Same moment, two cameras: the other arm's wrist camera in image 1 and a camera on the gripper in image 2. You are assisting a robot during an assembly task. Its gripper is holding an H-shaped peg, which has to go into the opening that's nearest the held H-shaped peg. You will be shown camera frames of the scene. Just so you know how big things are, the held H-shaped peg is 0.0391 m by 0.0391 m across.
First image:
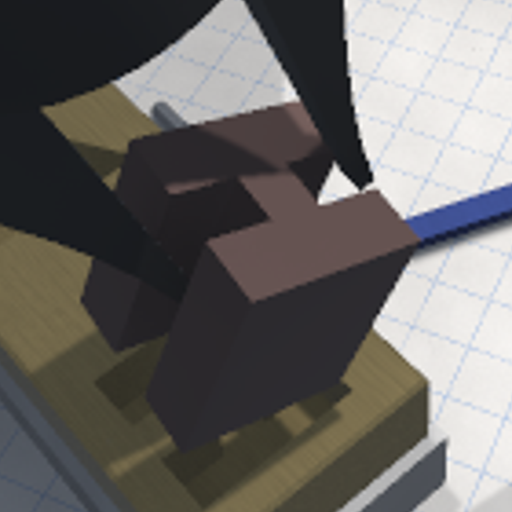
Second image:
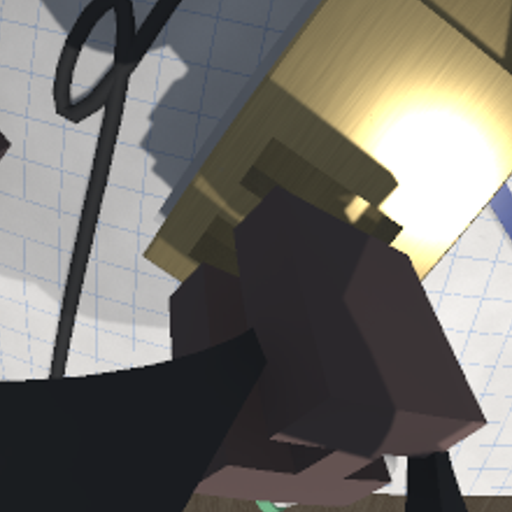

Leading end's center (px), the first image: [211, 343]
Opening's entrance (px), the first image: [222, 386]
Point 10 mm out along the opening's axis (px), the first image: [216, 362]
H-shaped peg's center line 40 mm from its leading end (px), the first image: [270, 211]
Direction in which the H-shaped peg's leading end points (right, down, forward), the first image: [-0.36, 0.67, 0.65]
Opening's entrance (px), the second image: [293, 243]
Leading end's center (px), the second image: [289, 278]
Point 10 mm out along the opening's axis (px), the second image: [291, 262]
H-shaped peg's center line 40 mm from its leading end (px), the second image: [332, 439]
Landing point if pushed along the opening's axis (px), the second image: [293, 243]
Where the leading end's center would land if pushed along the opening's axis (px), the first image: [222, 386]
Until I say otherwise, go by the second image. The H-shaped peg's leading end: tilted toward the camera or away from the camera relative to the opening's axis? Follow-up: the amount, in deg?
Toward, 18°
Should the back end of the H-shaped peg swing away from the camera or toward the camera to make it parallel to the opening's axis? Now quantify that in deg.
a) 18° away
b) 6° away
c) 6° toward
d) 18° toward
d
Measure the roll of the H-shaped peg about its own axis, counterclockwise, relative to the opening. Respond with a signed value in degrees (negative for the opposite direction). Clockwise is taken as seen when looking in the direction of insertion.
-4
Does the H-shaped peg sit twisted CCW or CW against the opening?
It sits twisted 4° CW.
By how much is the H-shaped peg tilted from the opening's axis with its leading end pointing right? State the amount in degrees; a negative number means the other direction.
-15
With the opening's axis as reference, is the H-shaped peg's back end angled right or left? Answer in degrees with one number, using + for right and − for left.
15
